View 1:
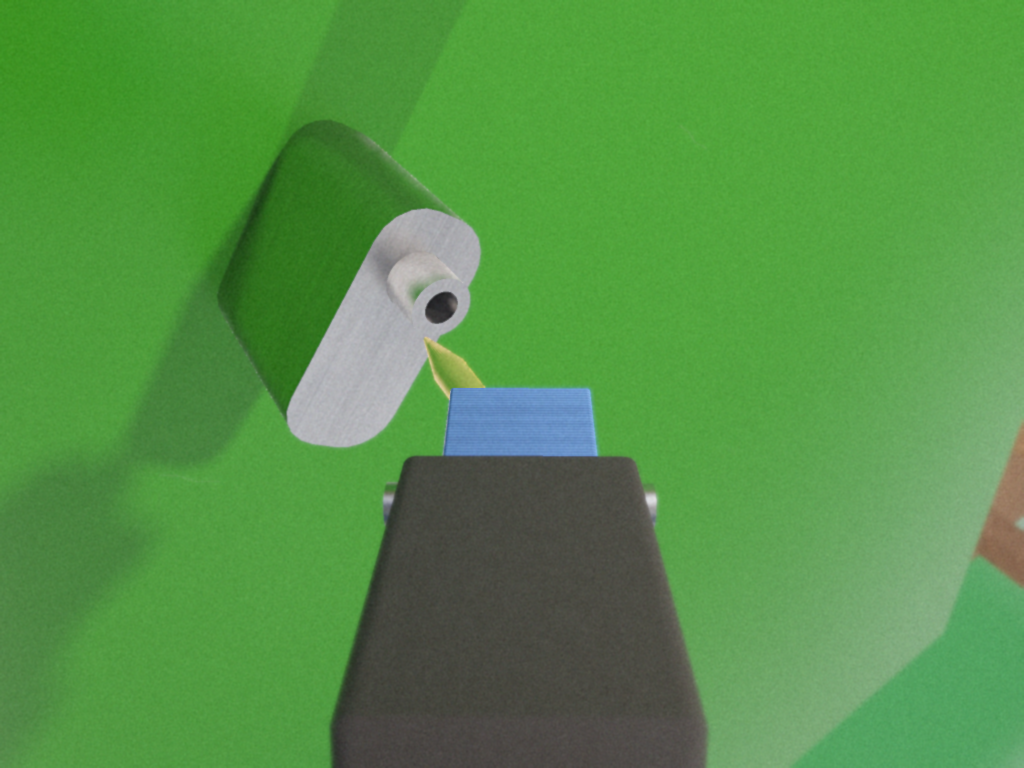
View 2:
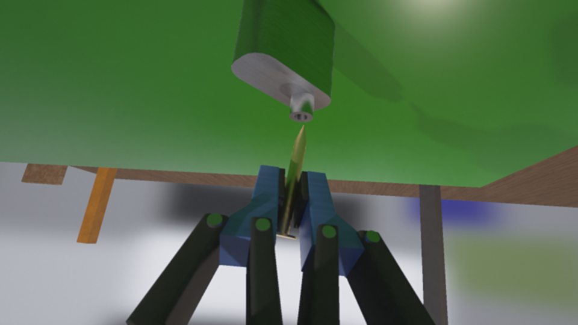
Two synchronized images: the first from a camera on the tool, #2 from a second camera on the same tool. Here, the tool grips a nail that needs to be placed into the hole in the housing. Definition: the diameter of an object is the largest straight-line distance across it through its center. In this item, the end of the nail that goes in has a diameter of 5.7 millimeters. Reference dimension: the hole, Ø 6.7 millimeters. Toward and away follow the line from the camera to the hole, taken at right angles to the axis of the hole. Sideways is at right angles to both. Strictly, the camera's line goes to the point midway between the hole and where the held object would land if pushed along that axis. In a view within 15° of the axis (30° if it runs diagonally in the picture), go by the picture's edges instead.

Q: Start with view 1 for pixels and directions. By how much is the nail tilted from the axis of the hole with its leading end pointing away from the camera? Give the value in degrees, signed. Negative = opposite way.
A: -5
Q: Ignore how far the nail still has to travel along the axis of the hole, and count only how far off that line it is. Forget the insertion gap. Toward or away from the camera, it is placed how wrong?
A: Too much toward the camera
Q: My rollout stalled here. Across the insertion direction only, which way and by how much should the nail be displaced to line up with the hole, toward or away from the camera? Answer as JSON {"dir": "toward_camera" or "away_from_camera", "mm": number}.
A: {"dir": "away_from_camera", "mm": 4}
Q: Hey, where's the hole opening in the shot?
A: [441, 307]
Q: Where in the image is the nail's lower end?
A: [425, 338]
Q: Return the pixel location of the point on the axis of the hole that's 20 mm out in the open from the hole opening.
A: [499, 368]
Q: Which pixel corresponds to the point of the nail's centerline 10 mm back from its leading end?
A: [454, 376]
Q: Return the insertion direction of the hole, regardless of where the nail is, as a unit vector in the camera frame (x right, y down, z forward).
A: [-0.53, -0.56, 0.63]
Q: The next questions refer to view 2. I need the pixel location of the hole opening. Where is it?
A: [301, 117]
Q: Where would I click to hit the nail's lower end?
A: [304, 125]
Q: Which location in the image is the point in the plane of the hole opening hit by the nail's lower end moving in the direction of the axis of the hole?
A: [305, 111]
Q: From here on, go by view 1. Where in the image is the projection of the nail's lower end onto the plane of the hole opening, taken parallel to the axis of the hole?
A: [406, 316]
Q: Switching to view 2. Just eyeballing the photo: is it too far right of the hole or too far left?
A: It's too far right.
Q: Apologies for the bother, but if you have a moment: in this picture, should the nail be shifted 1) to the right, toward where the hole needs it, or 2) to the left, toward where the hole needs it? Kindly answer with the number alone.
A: 2
